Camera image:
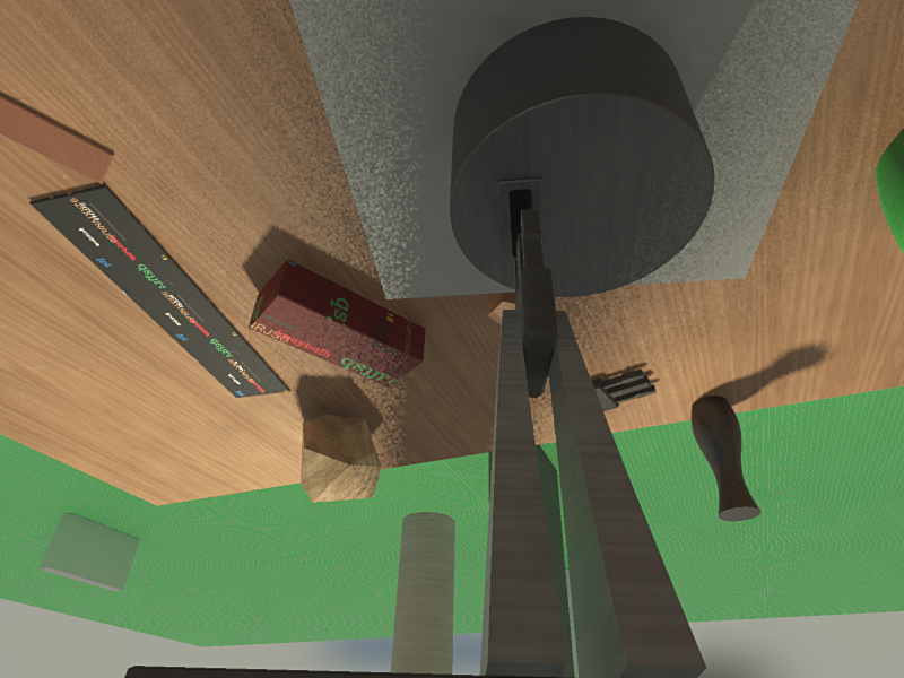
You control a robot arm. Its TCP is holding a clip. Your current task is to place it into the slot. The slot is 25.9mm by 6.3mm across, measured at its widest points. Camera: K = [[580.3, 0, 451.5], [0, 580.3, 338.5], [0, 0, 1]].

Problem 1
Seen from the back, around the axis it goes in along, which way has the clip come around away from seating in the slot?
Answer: Clockwise
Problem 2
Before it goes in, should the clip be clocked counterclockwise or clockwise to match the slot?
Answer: counterclockwise
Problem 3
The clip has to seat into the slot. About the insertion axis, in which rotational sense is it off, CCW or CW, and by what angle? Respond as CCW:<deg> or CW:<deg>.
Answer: CW:7
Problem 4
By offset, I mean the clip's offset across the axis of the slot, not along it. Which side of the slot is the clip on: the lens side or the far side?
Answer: the far side
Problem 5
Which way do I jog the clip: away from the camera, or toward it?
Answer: toward
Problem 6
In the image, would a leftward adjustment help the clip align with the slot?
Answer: Yes
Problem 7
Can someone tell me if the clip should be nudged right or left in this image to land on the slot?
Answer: It should be nudged left.
